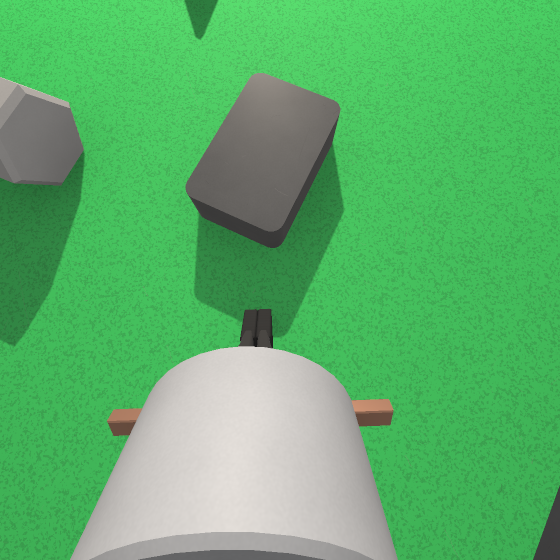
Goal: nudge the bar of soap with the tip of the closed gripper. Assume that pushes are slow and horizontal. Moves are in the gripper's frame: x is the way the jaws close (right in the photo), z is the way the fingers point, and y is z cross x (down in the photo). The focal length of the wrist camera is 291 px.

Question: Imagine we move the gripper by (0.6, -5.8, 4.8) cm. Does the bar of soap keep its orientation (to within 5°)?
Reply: Yes

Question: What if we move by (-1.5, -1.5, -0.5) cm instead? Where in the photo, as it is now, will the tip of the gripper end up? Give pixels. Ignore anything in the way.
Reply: (228, 307)
